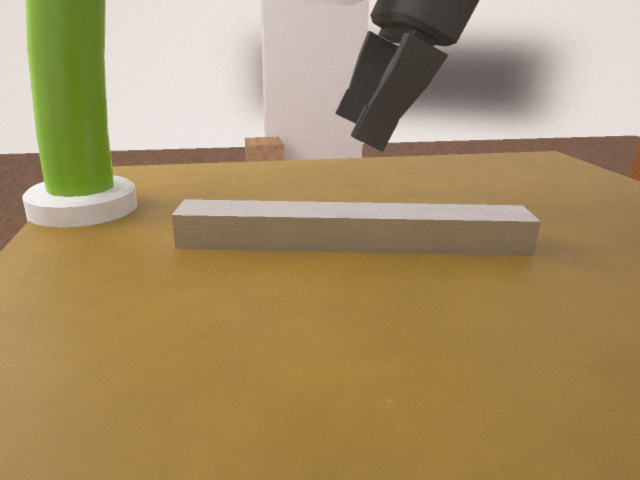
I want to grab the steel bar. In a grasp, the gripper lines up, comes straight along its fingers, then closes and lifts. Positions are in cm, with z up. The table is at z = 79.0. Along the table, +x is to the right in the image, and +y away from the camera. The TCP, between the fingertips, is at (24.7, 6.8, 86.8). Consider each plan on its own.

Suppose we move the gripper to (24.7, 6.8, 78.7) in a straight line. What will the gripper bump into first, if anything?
The steel bar

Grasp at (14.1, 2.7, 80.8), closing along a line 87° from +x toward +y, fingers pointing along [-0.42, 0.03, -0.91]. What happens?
It swings in the fingers, since they grip too far from its center of mass.

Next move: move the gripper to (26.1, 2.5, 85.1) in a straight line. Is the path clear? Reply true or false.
true

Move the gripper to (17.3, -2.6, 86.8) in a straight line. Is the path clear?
Yes

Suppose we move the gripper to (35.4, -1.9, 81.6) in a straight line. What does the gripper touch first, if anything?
The steel bar
